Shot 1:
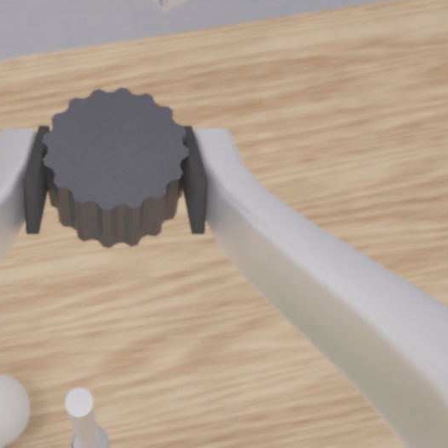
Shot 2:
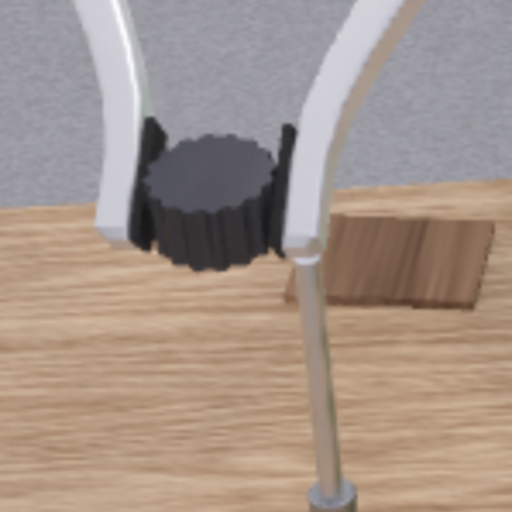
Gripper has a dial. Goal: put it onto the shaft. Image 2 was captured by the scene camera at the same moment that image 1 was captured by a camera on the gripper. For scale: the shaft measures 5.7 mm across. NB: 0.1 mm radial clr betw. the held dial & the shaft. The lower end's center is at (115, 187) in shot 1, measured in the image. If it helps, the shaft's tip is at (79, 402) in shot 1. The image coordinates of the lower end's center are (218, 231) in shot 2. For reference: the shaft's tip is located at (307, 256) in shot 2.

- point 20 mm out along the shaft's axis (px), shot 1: (73, 381)
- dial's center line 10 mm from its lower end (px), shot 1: (115, 159)
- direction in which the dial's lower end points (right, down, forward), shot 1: [0.00, 0.56, 0.83]
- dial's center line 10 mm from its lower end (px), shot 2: (212, 191)
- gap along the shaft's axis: 30.0 mm
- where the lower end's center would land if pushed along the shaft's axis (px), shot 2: (233, 352)
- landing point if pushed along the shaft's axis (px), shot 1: (115, 246)
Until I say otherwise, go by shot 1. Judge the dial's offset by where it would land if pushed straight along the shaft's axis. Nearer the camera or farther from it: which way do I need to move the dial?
Nearer the camera.
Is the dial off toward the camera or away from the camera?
away from the camera
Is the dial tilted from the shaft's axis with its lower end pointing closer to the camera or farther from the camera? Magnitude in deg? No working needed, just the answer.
closer, 3°
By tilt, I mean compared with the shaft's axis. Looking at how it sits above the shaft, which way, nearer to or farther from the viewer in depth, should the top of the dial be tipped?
Toward the viewer
